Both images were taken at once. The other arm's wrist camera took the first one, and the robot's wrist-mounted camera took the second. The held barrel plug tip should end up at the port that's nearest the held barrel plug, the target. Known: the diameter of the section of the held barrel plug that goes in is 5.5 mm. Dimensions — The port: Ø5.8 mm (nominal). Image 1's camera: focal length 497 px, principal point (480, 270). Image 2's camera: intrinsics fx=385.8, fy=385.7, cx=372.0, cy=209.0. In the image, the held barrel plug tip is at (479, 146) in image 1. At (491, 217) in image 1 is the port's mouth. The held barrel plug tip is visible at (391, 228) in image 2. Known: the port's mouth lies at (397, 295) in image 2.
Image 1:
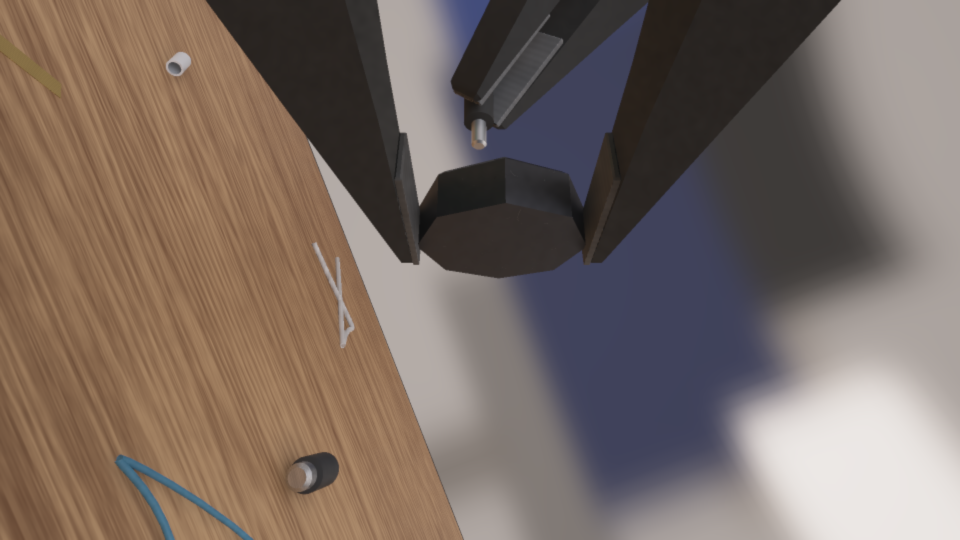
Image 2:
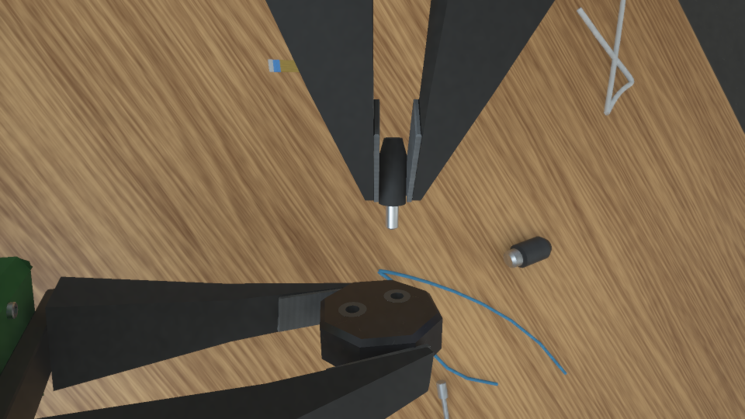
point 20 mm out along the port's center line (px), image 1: (491, 168)
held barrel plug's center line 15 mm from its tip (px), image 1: (478, 114)
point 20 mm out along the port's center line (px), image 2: (397, 253)
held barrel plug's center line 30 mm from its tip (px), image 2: (392, 157)
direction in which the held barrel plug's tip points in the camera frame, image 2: [0.00, 0.97, 0.26]
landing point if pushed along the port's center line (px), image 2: (392, 291)
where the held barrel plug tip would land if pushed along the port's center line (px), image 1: (478, 218)
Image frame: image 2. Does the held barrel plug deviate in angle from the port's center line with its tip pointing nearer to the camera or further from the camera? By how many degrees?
nearer, 1.0°
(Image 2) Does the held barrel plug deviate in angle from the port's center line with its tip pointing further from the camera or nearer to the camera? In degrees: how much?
nearer, 1.0°
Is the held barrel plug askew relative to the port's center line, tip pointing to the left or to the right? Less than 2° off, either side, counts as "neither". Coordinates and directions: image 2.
neither
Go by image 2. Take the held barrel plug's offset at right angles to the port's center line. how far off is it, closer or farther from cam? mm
farther, 3.8 mm
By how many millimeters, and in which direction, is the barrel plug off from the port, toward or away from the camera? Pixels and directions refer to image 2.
3.8 mm away from the camera
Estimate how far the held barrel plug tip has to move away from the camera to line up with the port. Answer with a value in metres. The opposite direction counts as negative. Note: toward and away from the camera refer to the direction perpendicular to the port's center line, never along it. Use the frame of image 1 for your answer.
-0.0001
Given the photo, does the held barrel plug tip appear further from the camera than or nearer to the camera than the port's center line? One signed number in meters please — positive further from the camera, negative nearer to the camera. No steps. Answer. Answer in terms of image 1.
0.0001
